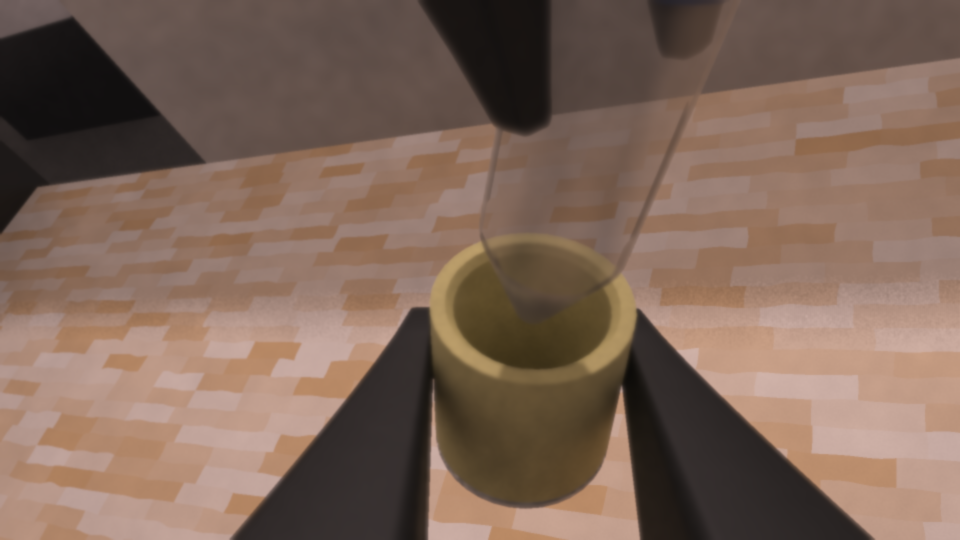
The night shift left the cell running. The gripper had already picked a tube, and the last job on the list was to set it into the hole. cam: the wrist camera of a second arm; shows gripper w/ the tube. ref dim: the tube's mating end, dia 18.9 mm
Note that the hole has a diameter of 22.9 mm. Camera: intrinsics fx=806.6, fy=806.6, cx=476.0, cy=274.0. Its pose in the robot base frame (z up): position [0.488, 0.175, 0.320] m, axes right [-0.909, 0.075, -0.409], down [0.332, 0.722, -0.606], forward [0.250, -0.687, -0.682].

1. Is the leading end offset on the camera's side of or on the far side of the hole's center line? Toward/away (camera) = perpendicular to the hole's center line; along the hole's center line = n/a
Camera's side
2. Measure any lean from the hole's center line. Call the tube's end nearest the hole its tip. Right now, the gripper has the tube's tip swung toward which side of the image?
Left
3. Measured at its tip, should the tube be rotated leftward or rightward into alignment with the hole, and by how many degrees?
Rightward, 7°
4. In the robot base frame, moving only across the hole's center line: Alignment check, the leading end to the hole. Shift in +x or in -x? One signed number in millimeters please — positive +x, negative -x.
-0.4
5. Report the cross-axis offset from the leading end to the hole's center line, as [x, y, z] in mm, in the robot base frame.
[-0.4, -2.4, -0.2]
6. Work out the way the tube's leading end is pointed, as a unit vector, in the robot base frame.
[0.50, -0.13, -0.86]
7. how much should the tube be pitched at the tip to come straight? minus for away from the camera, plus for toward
+8°
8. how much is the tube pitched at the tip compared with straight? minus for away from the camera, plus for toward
-8°
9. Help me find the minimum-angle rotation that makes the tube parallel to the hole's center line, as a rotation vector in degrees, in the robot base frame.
[8, 5, 4]
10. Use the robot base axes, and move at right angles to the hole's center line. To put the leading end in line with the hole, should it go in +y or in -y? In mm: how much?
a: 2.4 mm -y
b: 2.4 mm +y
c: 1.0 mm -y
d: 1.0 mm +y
a
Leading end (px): (532, 309)
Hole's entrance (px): (532, 301)
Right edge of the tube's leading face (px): (548, 312)
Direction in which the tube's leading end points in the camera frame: [-0.11, 0.59, 0.80]
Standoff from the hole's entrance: 1.0 mm
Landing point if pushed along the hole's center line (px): (531, 314)
